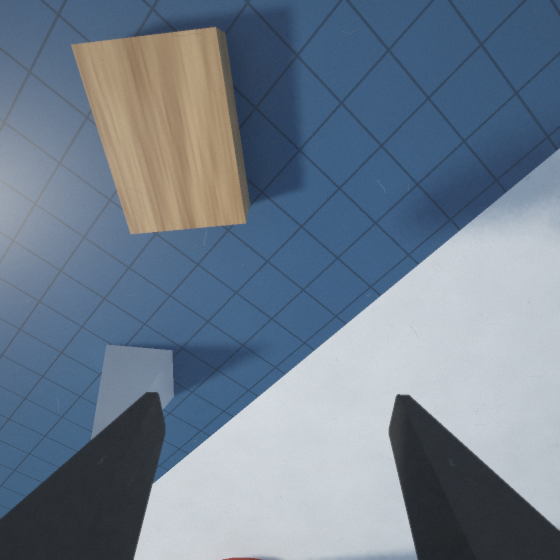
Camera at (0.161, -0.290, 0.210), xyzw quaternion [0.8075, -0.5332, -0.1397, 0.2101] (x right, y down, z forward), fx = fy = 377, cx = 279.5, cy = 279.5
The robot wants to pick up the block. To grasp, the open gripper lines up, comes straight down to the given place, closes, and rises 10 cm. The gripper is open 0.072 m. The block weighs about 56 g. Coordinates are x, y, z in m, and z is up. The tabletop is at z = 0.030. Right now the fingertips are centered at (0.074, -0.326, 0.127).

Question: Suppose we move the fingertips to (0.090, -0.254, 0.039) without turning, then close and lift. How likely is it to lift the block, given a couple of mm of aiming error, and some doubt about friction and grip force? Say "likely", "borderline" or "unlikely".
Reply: unlikely

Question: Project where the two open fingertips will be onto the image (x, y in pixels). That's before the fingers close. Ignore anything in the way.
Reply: (70, 195) and (227, 196)

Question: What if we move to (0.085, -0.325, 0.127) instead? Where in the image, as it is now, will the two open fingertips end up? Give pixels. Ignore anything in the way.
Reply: (167, 385) and (408, 387)

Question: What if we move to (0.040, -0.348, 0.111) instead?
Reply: (205, 450) and (384, 451)
